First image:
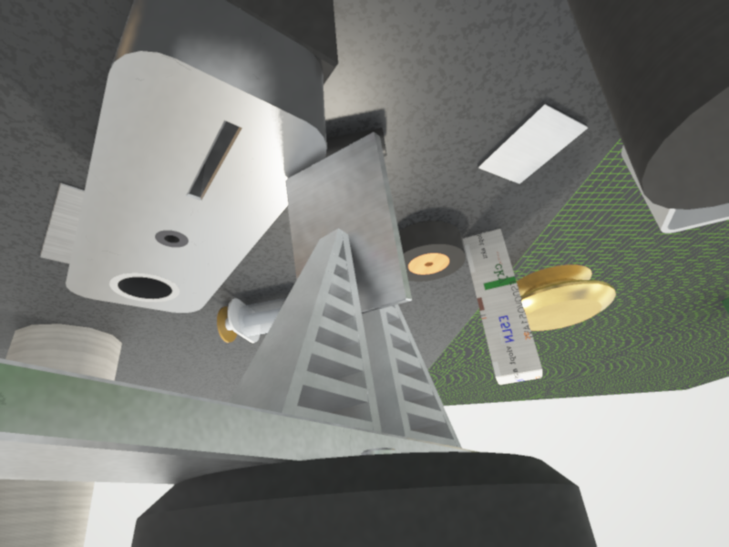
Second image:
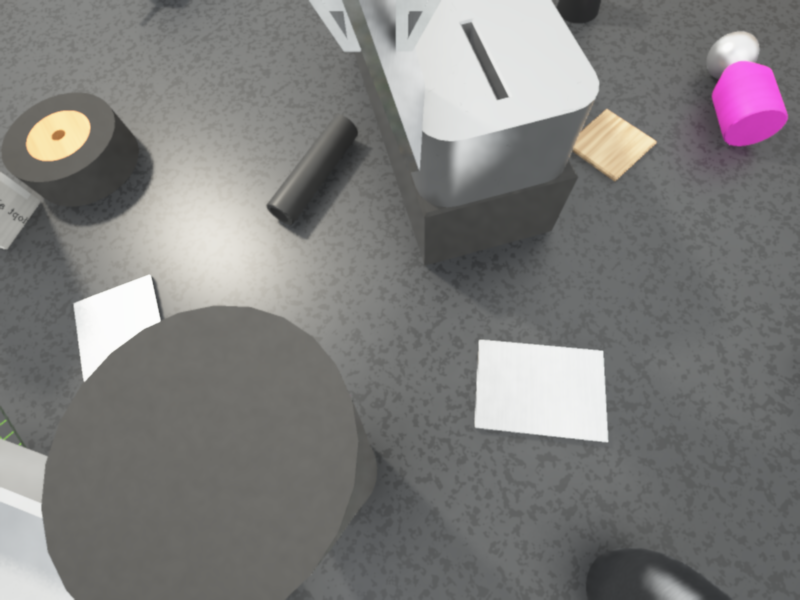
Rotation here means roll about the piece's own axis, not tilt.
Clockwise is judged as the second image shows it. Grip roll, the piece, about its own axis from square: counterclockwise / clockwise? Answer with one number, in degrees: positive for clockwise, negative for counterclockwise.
4

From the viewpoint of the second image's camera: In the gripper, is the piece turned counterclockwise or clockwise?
clockwise

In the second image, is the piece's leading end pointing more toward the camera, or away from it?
away

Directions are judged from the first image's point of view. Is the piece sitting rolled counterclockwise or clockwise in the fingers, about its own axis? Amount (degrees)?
4° clockwise

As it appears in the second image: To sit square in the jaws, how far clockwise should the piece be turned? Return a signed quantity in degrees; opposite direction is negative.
-4
